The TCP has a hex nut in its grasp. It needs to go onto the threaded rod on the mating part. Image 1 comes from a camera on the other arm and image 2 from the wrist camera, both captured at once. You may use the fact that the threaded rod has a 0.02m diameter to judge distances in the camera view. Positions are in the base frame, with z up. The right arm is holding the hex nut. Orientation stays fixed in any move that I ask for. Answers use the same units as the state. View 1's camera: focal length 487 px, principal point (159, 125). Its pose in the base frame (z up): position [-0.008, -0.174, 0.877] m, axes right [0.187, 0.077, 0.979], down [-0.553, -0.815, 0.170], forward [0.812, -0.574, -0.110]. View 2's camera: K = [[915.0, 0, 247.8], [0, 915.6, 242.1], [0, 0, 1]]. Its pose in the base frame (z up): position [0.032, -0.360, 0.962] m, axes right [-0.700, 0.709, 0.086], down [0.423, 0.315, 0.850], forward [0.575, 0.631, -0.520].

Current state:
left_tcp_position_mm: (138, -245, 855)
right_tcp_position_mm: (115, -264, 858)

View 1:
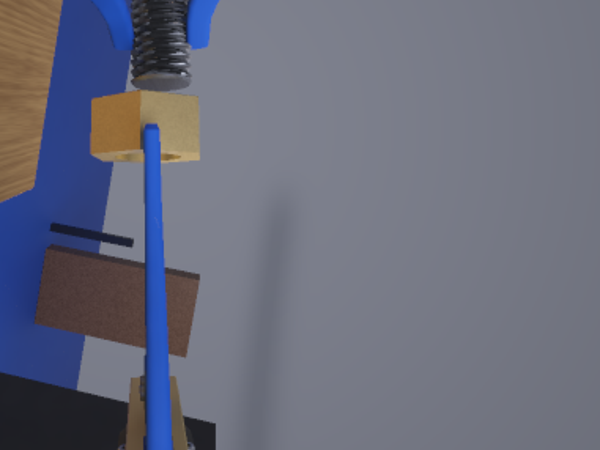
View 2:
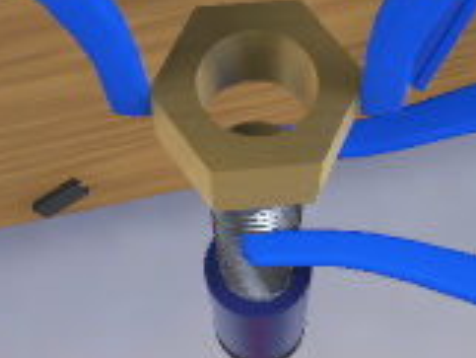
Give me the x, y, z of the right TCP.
(115, -264, 858)
